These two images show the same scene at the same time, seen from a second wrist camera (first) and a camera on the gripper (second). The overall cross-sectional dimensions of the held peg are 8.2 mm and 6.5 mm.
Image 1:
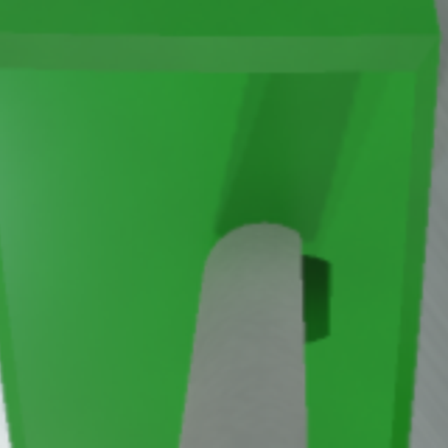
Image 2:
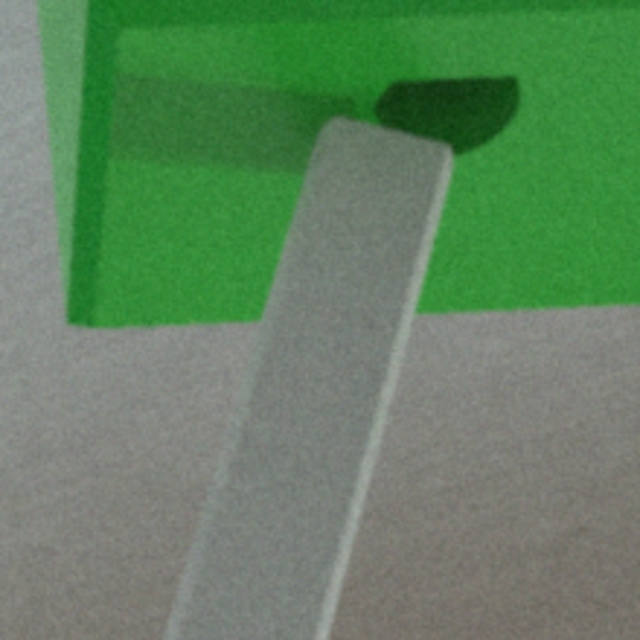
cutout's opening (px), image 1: (292, 300)
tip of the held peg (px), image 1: (263, 278)
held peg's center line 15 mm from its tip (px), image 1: (261, 367)
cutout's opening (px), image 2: (445, 110)
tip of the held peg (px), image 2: (383, 157)
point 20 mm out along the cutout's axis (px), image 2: (502, 392)
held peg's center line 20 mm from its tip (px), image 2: (305, 428)
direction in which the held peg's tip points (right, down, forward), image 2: [0.29, -0.86, 0.41]
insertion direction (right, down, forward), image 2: [-0.06, -0.90, 0.43]
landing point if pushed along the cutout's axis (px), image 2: (379, 136)
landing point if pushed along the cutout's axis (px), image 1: (264, 263)

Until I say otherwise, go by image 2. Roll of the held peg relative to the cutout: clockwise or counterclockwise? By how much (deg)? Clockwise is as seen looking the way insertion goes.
clockwise, 1°

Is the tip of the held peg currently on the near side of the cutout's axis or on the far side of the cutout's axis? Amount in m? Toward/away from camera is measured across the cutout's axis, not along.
far side, 0.0008 m

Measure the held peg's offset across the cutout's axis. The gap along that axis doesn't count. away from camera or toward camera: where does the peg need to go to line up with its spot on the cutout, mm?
toward camera, 0.8 mm

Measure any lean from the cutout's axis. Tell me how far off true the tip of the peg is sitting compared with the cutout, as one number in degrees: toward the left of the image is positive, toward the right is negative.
-20°

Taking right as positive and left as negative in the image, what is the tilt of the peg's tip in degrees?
20°
